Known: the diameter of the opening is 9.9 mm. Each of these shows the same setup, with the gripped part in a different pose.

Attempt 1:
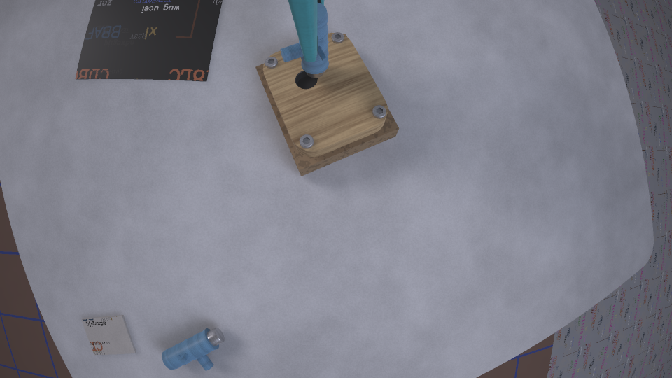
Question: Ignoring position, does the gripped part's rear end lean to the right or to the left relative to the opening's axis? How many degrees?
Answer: Right, 2°
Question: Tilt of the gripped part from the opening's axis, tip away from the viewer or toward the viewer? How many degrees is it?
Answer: Toward, 7°
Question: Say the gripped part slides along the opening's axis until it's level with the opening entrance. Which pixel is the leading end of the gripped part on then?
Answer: [315, 74]
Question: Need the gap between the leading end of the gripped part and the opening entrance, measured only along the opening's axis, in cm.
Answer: 0.34 cm

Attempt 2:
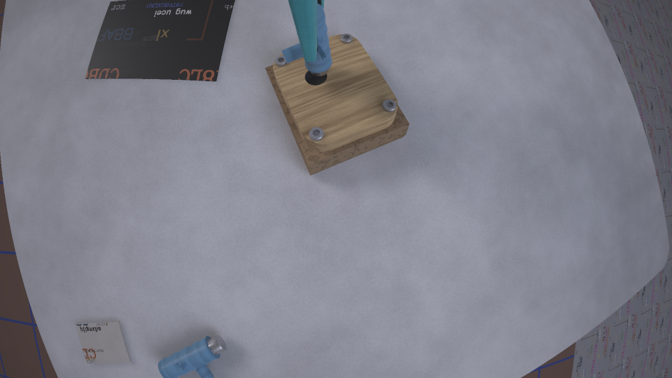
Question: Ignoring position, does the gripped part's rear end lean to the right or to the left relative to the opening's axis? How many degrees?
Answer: Left, 4°
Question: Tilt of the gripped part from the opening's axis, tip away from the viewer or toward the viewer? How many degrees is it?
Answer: Away, 1°
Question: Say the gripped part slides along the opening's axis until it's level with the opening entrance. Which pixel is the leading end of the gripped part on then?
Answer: [320, 74]
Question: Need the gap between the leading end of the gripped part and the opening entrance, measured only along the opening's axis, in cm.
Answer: 0.40 cm

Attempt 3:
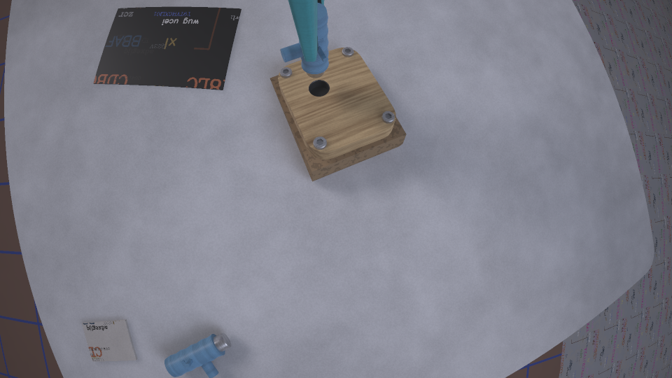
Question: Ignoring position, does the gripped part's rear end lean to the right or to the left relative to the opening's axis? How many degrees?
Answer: 0°
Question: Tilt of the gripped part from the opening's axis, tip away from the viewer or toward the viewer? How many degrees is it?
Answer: 0°
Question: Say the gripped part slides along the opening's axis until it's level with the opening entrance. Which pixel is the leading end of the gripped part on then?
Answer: [316, 90]
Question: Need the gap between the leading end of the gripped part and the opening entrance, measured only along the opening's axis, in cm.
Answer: 1.51 cm

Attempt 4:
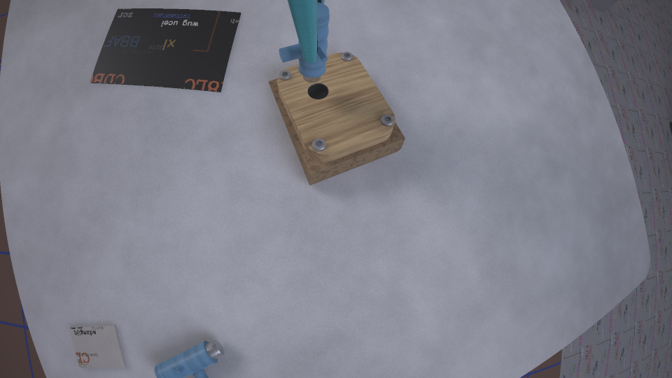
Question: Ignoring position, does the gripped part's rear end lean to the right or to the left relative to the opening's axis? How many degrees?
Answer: Right, 2°
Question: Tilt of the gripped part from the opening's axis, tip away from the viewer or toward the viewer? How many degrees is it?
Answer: Toward, 3°
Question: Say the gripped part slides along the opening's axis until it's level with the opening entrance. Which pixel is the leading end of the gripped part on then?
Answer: [312, 96]
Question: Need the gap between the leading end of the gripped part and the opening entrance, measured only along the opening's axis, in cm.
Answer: 1.53 cm

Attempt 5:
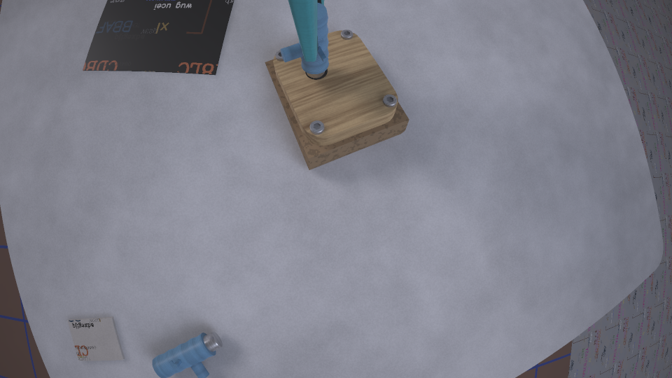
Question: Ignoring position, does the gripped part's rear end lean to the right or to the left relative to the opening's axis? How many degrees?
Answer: 0°
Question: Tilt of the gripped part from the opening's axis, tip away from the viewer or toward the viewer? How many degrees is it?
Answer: 0°
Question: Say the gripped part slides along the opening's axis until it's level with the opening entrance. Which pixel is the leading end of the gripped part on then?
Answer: [315, 74]
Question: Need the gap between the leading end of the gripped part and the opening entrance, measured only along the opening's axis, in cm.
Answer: 0.26 cm

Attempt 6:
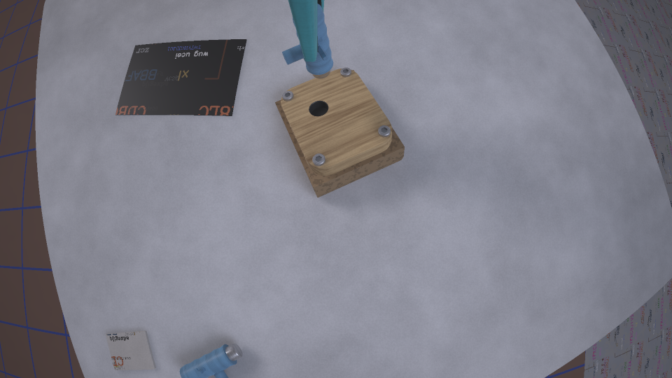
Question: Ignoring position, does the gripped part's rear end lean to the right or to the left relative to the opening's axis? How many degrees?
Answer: Left, 1°
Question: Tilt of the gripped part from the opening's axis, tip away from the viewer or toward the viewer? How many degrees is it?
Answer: Away, 3°
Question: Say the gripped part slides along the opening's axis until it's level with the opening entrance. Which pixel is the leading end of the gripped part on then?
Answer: [329, 108]
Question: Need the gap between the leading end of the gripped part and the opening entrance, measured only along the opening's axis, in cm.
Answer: 2.83 cm

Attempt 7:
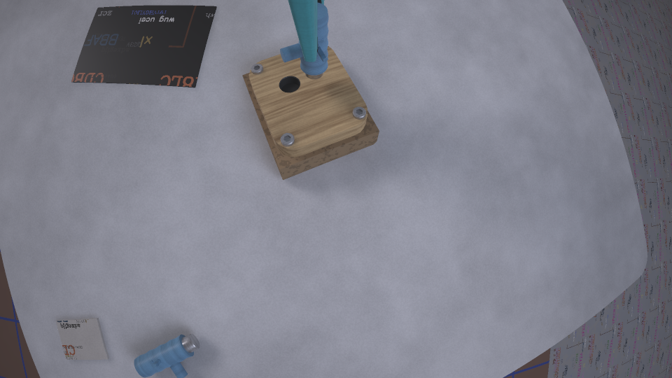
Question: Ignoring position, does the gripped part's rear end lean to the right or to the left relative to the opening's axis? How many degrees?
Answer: Right, 1°
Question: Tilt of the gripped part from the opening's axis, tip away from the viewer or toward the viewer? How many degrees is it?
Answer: Toward, 1°
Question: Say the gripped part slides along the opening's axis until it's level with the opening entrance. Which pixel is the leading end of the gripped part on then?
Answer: [315, 85]
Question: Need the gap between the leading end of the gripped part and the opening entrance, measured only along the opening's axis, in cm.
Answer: 1.02 cm

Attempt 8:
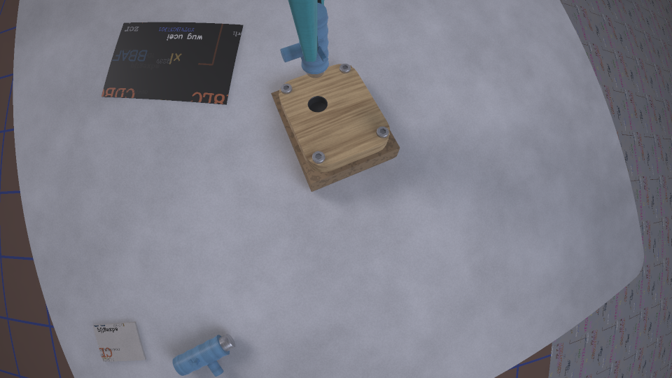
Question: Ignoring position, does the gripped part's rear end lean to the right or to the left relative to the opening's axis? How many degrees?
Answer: 0°
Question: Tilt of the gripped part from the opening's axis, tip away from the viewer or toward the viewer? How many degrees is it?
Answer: 0°
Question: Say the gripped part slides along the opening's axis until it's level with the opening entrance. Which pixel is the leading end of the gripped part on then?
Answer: [317, 104]
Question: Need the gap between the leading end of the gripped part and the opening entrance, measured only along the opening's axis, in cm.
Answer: 2.77 cm
